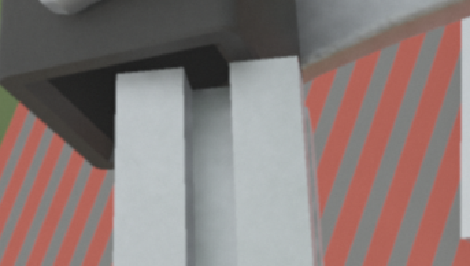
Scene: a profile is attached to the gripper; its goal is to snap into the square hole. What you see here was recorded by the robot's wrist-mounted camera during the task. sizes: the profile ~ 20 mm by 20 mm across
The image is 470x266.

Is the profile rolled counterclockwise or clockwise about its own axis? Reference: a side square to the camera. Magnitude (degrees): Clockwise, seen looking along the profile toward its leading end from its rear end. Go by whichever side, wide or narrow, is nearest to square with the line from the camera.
Counterclockwise, 8°

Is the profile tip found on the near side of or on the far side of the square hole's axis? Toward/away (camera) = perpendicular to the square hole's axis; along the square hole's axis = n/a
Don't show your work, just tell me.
Near side

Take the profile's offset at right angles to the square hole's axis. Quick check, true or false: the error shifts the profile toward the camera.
True

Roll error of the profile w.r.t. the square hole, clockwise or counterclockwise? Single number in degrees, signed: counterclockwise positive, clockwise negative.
-11

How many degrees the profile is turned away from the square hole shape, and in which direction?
11° clockwise

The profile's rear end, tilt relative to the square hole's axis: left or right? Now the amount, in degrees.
Left, 1°

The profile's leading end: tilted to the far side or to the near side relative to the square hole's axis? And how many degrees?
0°
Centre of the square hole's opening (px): (159, 107)
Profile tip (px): (220, 105)
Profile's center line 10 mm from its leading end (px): (223, 186)
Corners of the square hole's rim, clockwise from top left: (41, 87), (210, 51), (268, 126), (114, 155)
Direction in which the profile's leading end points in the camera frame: [-0.03, -0.83, 0.55]
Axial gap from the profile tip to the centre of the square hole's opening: 1 mm
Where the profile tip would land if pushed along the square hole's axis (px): (219, 97)
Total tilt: 1°
